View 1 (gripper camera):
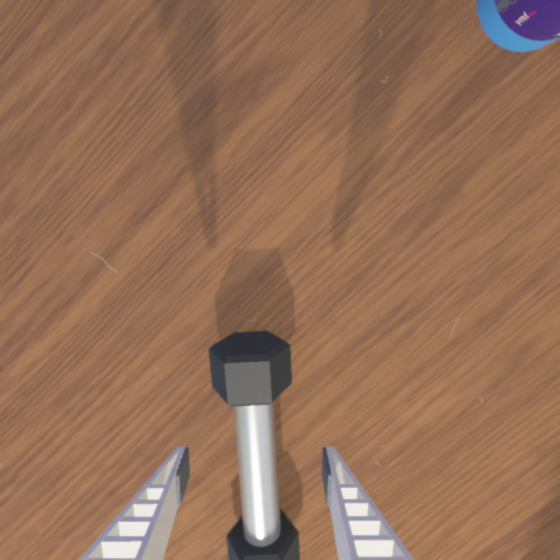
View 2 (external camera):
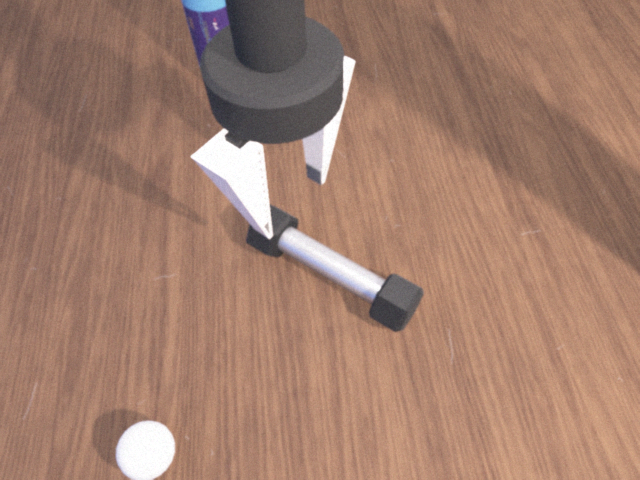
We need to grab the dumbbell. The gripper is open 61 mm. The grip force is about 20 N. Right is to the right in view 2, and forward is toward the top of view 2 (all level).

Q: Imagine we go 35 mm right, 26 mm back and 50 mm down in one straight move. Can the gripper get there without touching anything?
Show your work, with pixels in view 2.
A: Path of the gripper's tip: (290, 204) to (334, 262)
Height above the table: 73 mm to 22 mm
Nothing is in the way.
Answer: Yes
